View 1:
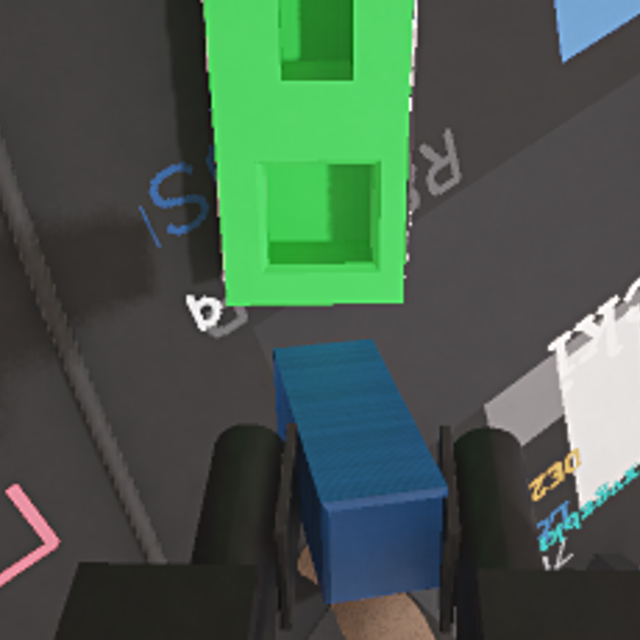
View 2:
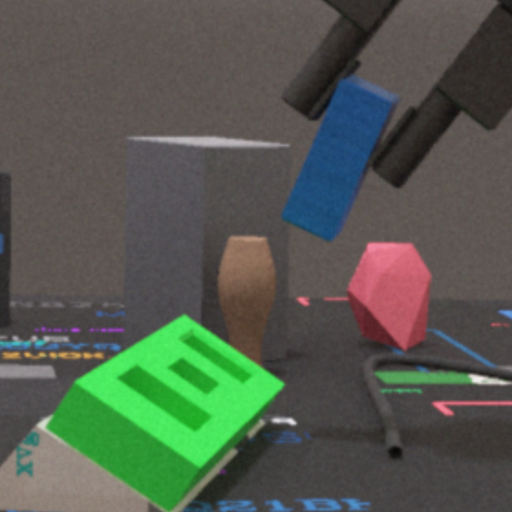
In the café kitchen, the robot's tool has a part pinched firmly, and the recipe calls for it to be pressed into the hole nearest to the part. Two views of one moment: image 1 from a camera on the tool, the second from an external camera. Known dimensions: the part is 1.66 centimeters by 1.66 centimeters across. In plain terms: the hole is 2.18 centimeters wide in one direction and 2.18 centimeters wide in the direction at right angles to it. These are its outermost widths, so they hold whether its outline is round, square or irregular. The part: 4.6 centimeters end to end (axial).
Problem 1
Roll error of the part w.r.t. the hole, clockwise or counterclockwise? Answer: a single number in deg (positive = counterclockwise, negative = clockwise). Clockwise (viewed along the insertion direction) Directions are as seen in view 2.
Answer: 0
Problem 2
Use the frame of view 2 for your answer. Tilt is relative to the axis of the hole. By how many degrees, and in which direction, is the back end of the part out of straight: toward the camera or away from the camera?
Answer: 4°, toward the camera
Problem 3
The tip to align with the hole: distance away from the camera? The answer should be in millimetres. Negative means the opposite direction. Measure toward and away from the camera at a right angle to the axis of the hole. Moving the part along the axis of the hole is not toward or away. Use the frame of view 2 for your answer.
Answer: -9.3
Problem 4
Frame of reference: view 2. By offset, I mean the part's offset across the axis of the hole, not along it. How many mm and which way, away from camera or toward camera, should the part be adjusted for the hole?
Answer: 9.3 mm toward the camera.
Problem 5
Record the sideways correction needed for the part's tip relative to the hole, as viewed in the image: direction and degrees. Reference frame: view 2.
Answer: Left, 10°
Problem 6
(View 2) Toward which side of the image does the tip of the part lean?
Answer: Right
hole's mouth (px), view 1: [319, 218]
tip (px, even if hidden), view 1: [323, 385]
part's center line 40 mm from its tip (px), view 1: [376, 524]
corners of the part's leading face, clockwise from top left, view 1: [277, 350], [366, 341], [366, 418], [281, 428]
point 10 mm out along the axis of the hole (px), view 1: [320, 240]
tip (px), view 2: [310, 226]
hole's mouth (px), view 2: [219, 356]
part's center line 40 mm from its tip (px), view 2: [363, 105]
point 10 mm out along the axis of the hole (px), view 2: [237, 329]
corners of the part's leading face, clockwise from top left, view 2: [282, 220], [292, 212], [337, 233], [328, 241]
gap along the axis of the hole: 46.3 mm
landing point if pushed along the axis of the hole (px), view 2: [225, 352]
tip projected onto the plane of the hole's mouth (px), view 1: [320, 260]
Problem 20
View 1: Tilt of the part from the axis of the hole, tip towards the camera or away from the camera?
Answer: away
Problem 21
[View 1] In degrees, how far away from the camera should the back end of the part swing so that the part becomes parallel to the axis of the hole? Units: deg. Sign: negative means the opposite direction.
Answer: 5
